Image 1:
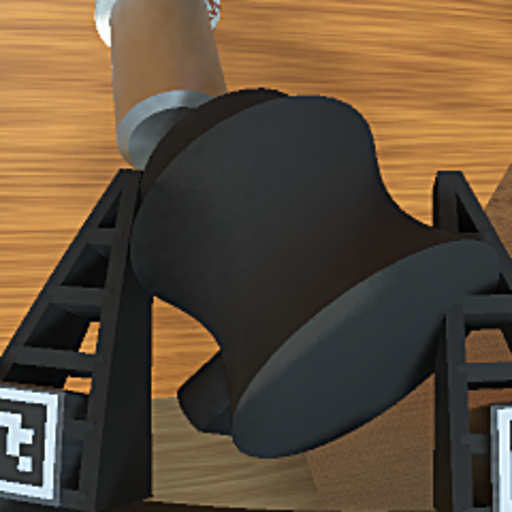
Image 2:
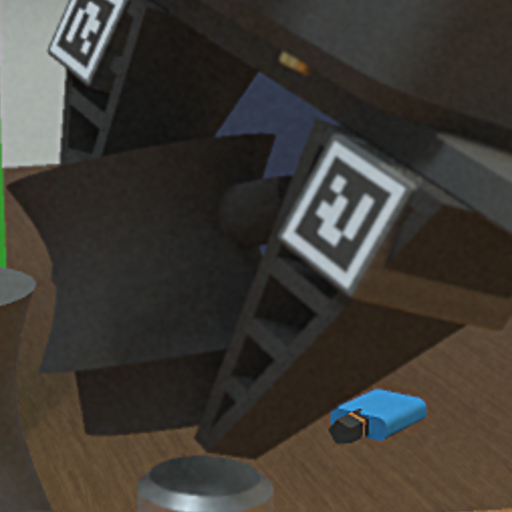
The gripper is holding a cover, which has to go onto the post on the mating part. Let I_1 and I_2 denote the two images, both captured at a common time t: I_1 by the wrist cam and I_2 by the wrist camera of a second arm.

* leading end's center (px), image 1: (227, 167)
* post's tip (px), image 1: (177, 144)
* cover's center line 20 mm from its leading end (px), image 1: (286, 245)
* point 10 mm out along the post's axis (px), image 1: (185, 185)
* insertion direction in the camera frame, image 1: [-0.30, -0.67, 0.68]
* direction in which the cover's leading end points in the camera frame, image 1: [-0.57, -0.57, 0.59]
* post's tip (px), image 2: (204, 475)
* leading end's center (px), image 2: (182, 419)
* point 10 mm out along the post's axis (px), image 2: (204, 418)
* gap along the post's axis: 7 mm
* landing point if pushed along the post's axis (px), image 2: (182, 459)
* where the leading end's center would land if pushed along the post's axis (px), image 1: (221, 137)
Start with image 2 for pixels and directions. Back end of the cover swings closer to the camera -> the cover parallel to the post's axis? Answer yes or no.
yes
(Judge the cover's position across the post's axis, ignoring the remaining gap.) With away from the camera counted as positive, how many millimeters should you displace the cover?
-7 mm
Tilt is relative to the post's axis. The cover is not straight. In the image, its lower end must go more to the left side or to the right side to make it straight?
left
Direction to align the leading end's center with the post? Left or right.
right
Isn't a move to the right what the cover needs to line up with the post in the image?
Yes
